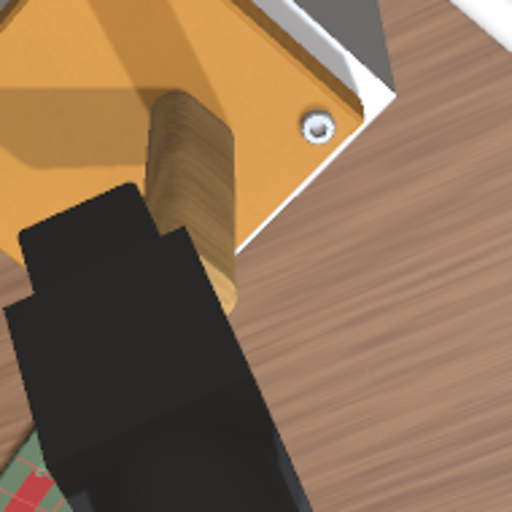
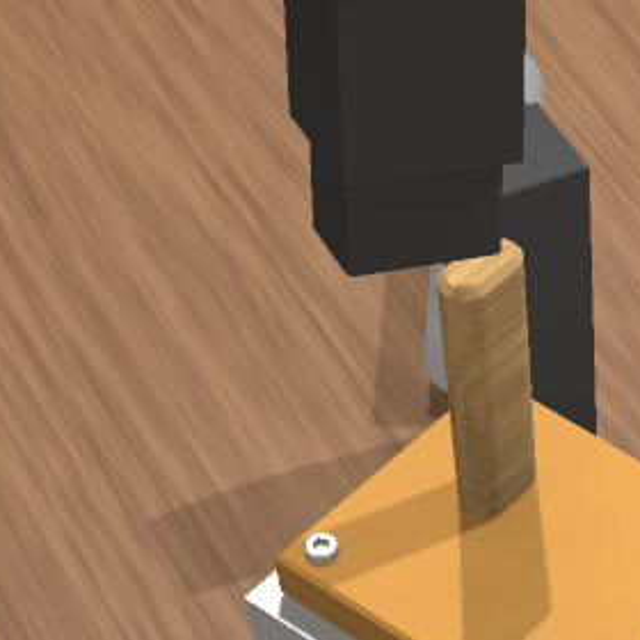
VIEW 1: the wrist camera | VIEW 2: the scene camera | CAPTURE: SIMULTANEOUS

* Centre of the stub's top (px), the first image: (187, 287)
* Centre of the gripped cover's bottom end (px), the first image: (109, 274)
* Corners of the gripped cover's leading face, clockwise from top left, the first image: (13, 231), (133, 177), (198, 314), (87, 364)
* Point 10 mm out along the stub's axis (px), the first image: (186, 325)
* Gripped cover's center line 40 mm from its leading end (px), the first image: (180, 472)
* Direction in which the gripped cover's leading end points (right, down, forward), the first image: [-0.28, -0.66, 0.70]
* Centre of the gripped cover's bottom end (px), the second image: (407, 240)
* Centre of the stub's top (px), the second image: (479, 262)
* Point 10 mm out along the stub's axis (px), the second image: (475, 211)
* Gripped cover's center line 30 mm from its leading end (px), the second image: (403, 41)
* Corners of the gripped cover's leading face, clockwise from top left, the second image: (311, 226), (463, 204), (504, 254), (347, 279)
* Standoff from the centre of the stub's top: 1.32 cm
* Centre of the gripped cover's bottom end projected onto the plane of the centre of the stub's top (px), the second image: (415, 308)
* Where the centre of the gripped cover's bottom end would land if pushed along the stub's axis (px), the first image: (114, 224)
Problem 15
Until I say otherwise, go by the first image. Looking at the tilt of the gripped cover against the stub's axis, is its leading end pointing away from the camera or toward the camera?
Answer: Toward
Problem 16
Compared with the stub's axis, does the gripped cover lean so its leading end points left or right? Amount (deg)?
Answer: Left, 14°
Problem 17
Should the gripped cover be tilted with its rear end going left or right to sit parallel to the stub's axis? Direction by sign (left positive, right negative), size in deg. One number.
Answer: 14
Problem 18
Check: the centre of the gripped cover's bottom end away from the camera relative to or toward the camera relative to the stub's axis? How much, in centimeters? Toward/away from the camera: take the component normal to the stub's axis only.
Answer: Toward, 0.86 cm
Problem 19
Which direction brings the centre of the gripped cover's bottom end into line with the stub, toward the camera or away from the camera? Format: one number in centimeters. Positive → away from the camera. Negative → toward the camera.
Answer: 0.86
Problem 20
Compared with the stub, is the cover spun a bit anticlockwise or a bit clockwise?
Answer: clockwise
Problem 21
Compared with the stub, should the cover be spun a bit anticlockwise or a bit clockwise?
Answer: anticlockwise
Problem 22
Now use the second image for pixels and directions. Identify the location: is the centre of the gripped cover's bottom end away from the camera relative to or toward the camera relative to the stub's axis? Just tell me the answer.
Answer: Toward
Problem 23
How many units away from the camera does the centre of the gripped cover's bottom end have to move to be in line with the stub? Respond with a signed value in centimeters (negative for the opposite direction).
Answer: 0.90
